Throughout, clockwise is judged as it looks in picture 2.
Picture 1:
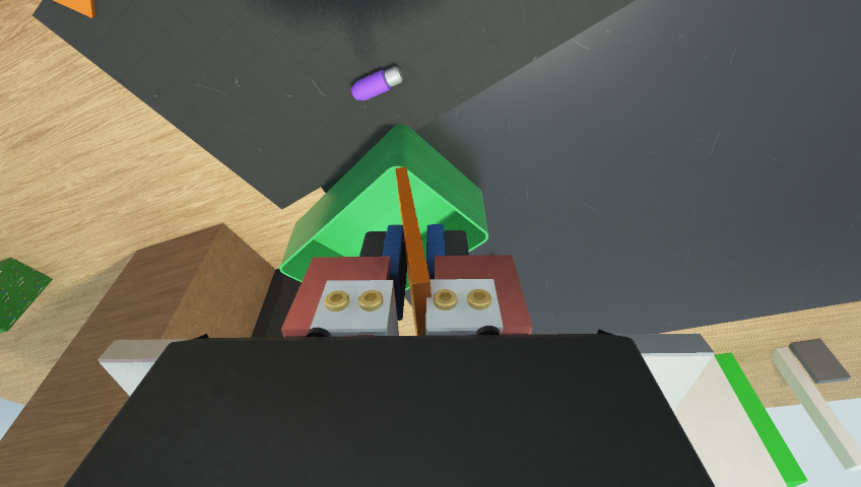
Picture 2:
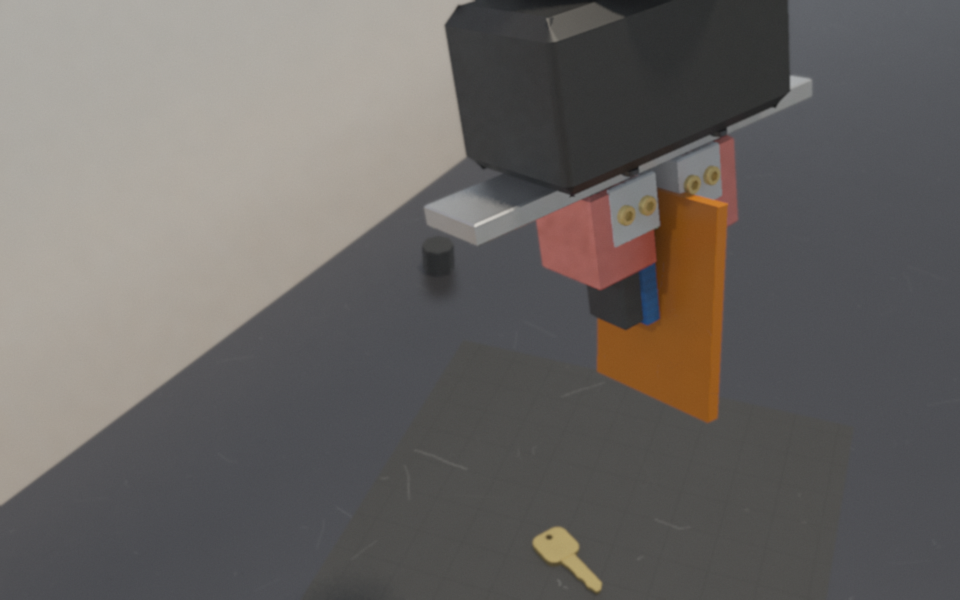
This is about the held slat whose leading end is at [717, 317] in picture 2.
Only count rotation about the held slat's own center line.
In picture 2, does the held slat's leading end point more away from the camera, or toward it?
Toward
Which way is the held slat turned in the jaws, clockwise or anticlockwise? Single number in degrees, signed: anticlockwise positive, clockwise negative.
-8.3
